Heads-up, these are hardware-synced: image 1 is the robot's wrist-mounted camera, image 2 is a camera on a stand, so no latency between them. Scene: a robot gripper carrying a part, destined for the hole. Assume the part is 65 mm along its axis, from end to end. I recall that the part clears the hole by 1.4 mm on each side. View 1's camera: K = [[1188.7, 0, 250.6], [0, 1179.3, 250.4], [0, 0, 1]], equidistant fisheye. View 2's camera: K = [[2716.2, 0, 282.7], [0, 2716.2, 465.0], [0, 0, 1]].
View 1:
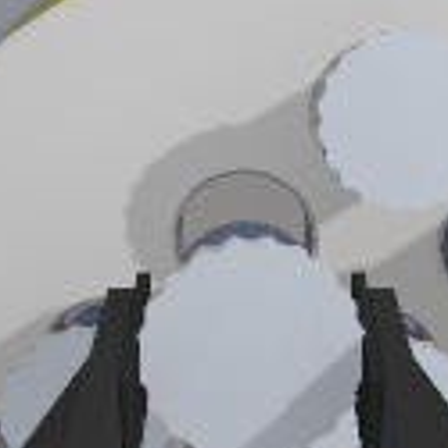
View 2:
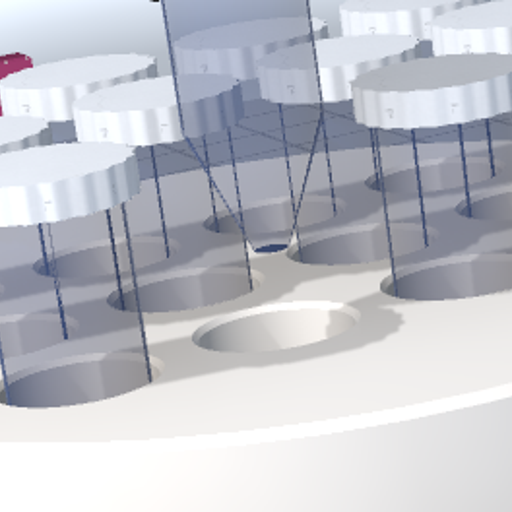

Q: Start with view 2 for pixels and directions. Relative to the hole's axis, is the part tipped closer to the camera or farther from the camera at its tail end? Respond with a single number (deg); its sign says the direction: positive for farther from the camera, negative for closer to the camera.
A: 1
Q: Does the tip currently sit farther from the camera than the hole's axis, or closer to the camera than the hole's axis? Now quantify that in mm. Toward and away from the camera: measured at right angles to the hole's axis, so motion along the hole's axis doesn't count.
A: 3 mm farther
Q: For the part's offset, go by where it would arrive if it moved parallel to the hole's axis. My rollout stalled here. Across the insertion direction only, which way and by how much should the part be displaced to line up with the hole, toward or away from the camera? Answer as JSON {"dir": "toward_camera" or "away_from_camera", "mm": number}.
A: {"dir": "toward_camera", "mm": 3}
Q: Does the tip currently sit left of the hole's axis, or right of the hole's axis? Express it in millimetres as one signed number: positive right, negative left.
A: 1
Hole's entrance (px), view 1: [243, 243]
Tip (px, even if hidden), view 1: [243, 270]
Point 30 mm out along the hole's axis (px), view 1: [244, 266]
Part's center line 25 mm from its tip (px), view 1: [246, 296]
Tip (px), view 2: [271, 248]
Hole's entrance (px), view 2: [276, 326]
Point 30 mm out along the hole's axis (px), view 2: [251, 154]
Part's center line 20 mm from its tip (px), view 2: [254, 132]
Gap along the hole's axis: 13 mm
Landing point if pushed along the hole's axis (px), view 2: [281, 320]
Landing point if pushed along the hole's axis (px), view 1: [243, 260]
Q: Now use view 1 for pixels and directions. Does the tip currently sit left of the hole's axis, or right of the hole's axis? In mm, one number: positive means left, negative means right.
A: 0
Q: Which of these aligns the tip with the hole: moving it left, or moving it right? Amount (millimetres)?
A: 0 mm
